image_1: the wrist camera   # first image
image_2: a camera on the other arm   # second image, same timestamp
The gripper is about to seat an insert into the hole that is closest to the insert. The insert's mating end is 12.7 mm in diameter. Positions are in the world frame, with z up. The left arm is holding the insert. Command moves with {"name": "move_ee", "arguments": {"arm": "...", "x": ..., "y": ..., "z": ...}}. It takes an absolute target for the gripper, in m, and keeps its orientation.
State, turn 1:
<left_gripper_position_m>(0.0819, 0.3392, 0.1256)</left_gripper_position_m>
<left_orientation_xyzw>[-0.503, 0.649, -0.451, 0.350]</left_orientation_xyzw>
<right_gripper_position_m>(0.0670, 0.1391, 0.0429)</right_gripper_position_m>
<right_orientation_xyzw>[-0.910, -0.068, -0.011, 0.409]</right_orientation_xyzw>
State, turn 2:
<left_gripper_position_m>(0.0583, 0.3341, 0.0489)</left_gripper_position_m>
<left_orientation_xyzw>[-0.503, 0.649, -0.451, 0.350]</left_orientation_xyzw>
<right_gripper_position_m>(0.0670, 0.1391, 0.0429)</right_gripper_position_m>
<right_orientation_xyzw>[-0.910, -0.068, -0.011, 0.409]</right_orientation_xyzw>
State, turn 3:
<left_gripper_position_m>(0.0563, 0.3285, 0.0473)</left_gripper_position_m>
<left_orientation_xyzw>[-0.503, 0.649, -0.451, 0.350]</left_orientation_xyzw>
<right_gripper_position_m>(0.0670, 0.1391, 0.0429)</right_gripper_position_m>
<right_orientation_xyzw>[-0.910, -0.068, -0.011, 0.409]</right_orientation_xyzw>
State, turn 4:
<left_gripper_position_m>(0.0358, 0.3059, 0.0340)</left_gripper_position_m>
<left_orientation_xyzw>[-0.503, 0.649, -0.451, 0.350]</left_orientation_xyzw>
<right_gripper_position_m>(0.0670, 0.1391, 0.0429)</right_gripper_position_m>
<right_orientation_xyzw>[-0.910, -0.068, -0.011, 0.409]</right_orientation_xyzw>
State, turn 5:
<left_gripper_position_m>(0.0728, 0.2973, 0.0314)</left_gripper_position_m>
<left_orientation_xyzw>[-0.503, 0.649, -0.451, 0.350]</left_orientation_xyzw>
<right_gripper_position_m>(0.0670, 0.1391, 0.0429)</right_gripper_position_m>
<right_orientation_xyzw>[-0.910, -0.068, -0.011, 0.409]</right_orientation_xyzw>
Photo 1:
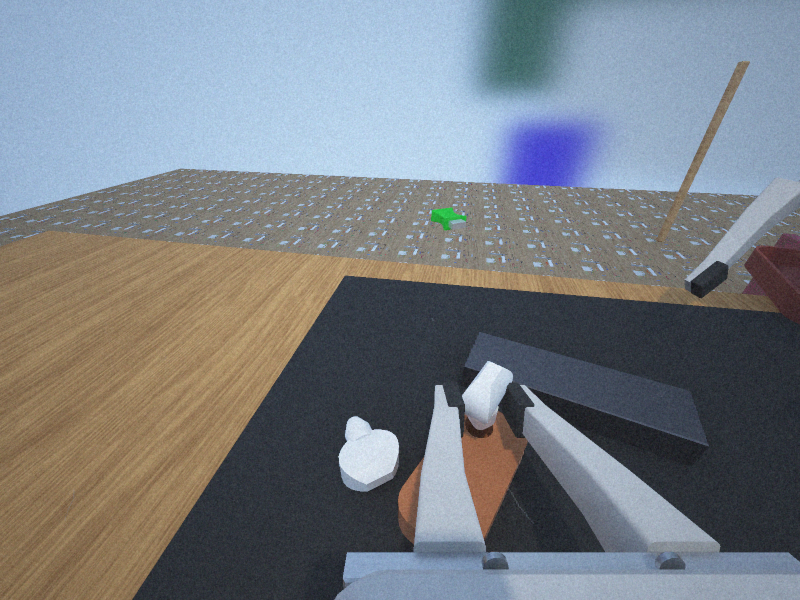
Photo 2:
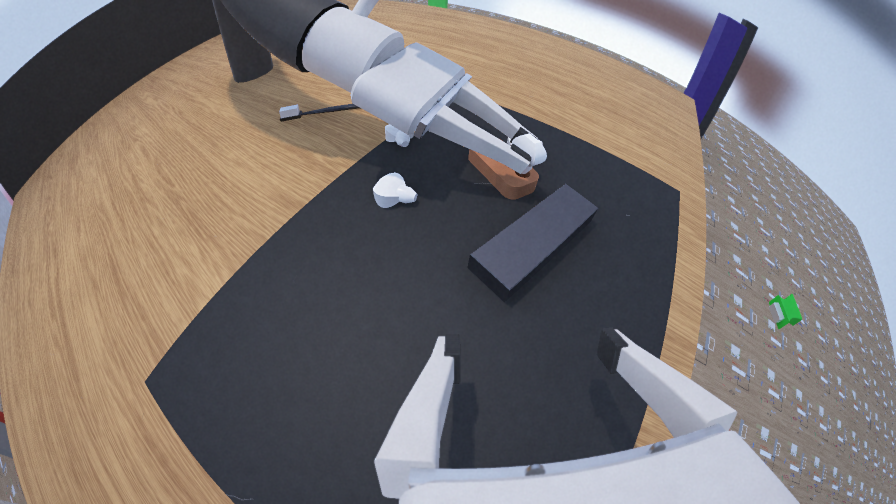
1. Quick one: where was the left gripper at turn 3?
(0.0563, 0.3285, 0.0473)
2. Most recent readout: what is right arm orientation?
[-0.910, -0.068, -0.011, 0.409]
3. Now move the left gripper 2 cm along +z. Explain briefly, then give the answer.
Now at (0.0728, 0.2973, 0.0314)
Move by (0.0000, 0.0000, 0.0200)
x: 0.0728 + 0.0000 = 0.0728
y: 0.2973 + 0.0000 = 0.2973
z: 0.0314 + 0.0200 = 0.0514
Final answer: {"name": "move_ee", "arguments": {"arm": "left", "x": 0.0728, "y": 0.2973, "z": 0.0514}}
